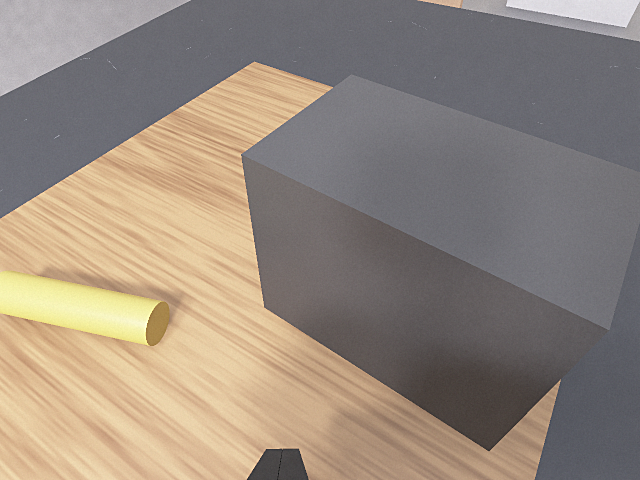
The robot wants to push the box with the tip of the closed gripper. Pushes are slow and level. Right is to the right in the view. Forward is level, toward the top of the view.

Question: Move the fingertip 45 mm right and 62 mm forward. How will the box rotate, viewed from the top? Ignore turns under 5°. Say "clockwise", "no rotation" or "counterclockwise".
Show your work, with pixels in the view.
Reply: The push goes from (282, 457) to (393, 303).
In the view, it goes mostly up.
The center of mass is at (417, 255). Projected to the push's height, it's at (411, 276).
The push's line passes through the center of mass.
Pushing up, through the center of mass, slides it with almost no turn.
Answer: no rotation

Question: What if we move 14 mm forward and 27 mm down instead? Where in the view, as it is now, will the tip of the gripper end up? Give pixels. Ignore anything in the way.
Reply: (288, 438)

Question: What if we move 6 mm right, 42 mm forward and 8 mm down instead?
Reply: (303, 354)

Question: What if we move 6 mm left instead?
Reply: (266, 458)
